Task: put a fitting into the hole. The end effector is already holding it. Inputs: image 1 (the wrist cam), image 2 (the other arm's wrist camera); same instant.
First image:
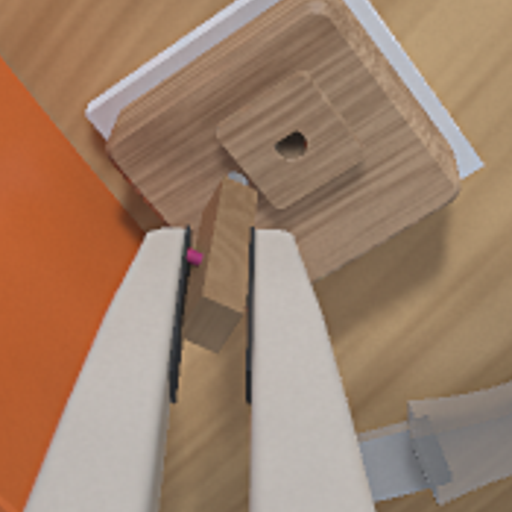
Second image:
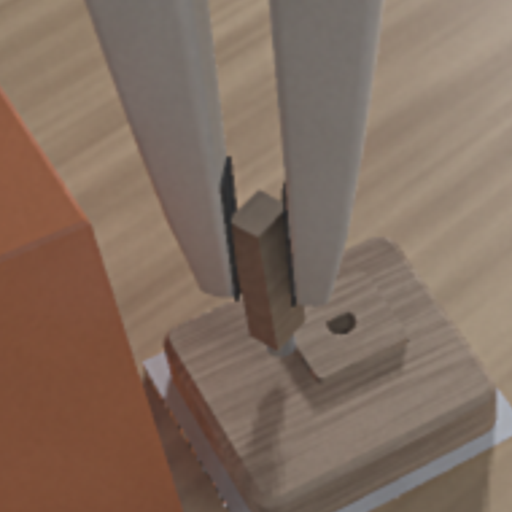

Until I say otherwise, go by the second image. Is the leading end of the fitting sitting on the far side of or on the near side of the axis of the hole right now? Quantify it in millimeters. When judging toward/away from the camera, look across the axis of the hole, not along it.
3.5 mm to the near side

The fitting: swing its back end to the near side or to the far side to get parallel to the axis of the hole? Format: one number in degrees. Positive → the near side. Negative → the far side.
0

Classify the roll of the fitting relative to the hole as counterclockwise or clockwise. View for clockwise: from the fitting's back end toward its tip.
counterclockwise

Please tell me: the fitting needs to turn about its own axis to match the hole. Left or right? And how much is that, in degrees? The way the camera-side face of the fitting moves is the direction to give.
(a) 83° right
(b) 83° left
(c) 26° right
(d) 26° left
d
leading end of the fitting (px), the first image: (232, 184)
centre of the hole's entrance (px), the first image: (290, 145)
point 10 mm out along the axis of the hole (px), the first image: (288, 180)
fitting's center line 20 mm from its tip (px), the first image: (220, 264)
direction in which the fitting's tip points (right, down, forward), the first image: [0.05, -0.32, 0.95]
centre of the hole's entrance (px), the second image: (341, 322)
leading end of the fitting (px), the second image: (281, 346)
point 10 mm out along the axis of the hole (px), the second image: (336, 284)
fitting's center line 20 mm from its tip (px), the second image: (267, 267)
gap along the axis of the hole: 1.0 mm
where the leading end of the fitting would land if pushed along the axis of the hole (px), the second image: (281, 350)
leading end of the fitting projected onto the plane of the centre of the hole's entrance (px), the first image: (233, 181)

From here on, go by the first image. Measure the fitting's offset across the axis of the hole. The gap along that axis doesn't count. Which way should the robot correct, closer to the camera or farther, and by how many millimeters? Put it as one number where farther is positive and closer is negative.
-6.7 mm

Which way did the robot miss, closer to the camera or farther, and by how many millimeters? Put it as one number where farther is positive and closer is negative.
+6.7 mm
